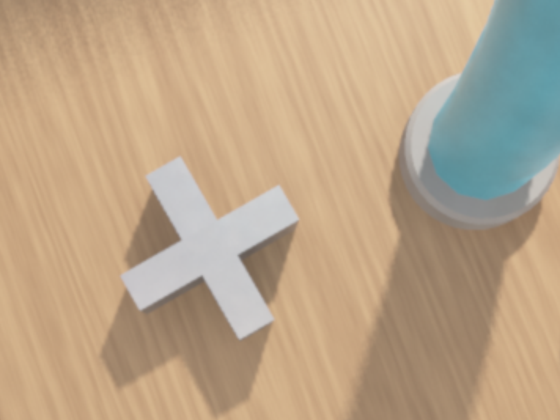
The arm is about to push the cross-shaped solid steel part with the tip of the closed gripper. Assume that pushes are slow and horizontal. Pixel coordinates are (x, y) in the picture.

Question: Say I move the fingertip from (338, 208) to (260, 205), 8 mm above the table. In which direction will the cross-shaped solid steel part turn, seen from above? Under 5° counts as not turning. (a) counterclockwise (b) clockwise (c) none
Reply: a
